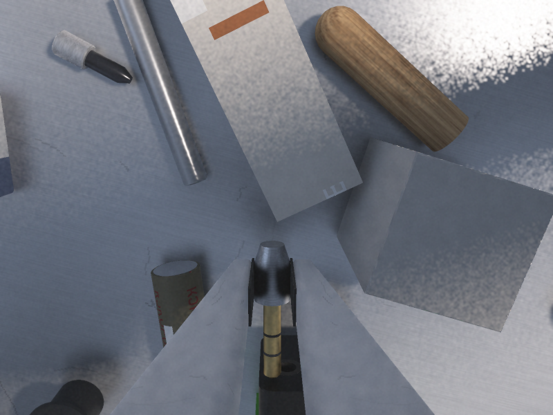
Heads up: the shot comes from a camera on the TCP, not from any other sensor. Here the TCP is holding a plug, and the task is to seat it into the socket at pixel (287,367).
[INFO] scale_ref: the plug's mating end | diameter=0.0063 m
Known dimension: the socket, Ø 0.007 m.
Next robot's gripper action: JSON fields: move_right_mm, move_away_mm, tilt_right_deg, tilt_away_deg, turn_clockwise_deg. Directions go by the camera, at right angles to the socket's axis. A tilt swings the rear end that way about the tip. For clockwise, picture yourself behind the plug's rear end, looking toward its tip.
{"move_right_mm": 5.6, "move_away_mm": 7.4, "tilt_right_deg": 0, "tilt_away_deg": 0, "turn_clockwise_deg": 0}
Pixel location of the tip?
(272, 374)
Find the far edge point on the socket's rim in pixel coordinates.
(287, 362)
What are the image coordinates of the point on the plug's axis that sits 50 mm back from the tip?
(272, 244)
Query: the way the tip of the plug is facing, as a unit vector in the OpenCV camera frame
[0.00, 0.98, 0.21]
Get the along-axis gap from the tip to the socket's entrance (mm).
1.3 mm
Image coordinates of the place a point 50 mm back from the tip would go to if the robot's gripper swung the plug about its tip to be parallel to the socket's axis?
(272, 244)
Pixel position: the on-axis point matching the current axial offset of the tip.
(287, 364)
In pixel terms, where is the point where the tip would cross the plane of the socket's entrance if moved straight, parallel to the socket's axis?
(272, 378)
